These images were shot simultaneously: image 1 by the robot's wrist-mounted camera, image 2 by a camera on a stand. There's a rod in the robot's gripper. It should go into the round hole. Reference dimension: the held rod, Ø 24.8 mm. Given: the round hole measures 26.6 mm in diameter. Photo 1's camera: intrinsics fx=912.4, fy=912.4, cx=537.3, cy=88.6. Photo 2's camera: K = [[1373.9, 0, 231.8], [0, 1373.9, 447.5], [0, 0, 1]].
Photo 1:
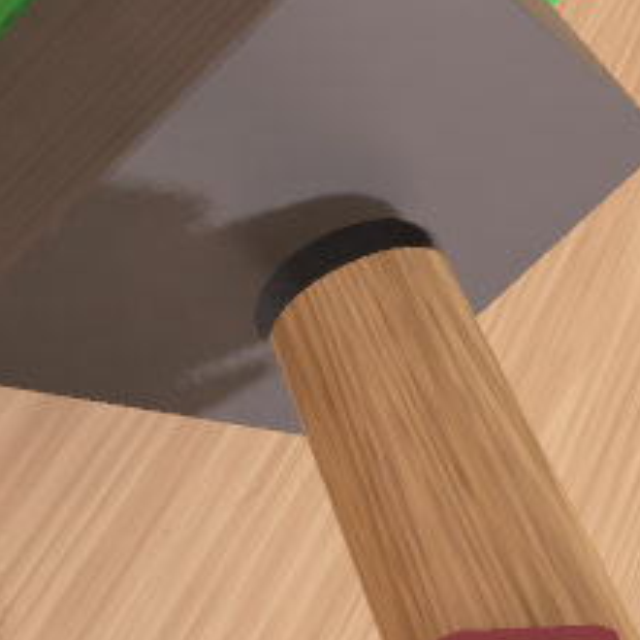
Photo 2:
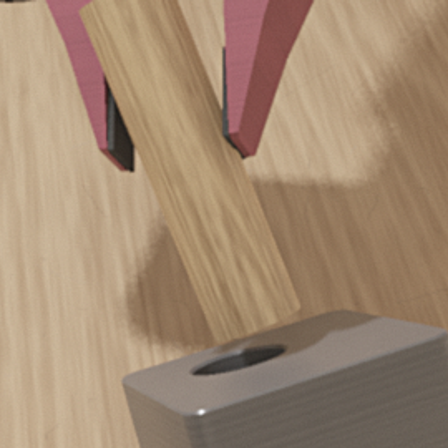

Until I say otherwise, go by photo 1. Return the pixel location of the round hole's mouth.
[352, 289]
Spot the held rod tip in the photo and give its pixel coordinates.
[363, 305]
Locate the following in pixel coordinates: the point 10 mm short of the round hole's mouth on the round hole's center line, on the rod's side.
[377, 343]
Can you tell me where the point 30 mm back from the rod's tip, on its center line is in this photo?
[459, 521]
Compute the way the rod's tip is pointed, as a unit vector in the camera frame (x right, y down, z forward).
[-0.47, -0.71, 0.53]
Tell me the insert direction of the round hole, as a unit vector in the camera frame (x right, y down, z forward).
[-0.47, -0.61, 0.64]
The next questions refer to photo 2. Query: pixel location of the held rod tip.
[258, 324]
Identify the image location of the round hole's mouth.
[238, 359]
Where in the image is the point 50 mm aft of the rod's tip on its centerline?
[187, 149]
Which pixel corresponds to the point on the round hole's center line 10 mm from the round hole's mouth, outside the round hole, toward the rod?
[229, 324]
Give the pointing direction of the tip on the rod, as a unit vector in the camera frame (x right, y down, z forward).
[0.38, 0.90, 0.20]
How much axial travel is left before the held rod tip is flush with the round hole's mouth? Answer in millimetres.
8.6 mm
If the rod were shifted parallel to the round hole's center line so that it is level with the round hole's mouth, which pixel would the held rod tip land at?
[265, 354]
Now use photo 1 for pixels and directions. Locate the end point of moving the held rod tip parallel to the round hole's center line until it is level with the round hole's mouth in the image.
[341, 258]
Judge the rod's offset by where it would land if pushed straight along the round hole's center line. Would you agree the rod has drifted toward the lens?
Yes
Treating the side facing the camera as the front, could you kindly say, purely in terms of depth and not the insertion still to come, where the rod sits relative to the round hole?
In front of it
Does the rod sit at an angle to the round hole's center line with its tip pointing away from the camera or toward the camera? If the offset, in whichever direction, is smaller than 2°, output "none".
toward
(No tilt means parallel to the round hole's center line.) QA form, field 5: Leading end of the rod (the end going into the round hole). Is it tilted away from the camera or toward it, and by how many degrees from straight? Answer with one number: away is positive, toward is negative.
-8°
